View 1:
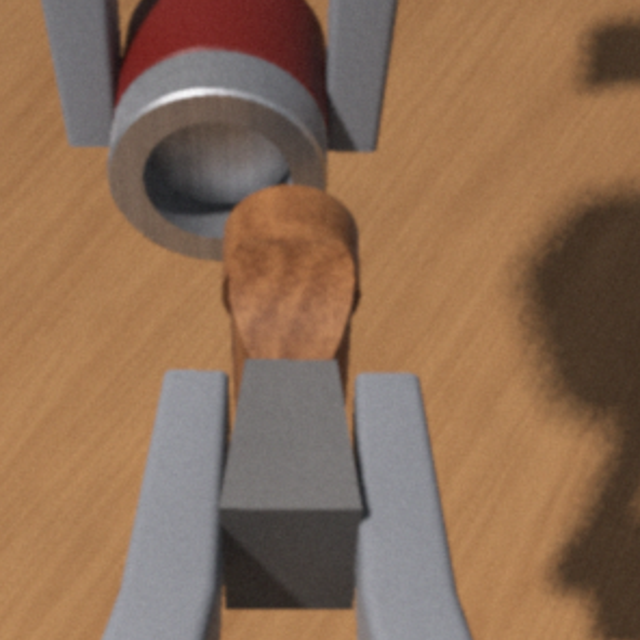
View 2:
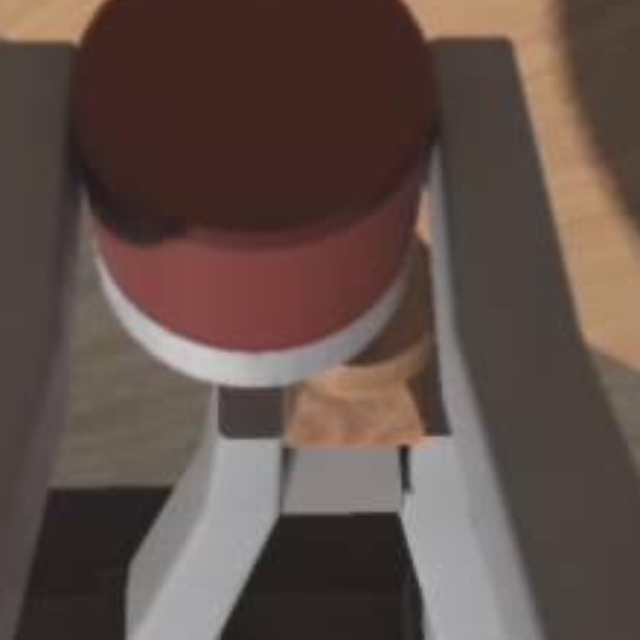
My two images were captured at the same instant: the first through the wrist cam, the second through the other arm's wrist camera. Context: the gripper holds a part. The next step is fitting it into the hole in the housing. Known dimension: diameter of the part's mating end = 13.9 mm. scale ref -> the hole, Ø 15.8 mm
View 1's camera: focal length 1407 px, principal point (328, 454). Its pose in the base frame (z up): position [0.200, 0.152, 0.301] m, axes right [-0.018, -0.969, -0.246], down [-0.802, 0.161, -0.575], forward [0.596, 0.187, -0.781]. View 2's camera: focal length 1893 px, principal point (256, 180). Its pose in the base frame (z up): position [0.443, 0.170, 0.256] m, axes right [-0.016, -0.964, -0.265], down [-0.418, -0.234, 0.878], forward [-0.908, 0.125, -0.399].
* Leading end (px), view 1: (291, 231)
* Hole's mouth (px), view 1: (217, 182)
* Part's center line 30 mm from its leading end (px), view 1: (290, 471)
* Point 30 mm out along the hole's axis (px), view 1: (203, 392)
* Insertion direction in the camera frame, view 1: [-0.01, -0.77, 0.63]
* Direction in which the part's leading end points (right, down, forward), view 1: [-0.01, -0.81, 0.58]
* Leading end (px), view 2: (356, 286)
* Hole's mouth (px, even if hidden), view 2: (254, 241)
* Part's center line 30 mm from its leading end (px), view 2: (343, 398)
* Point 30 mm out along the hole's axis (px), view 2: (256, 387)
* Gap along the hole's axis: 0.8 cm
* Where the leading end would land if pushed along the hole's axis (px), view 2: (360, 243)
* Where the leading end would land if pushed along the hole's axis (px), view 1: (292, 182)

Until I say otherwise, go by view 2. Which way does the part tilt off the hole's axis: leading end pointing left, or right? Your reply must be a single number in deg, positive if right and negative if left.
0

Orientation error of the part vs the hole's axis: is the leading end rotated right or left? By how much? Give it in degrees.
0°

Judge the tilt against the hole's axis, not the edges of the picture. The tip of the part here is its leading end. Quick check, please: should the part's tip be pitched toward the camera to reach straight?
No

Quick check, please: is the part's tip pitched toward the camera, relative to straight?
Yes

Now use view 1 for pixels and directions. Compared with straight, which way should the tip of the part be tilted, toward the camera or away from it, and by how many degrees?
Away from the camera, 4°

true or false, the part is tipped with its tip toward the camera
true
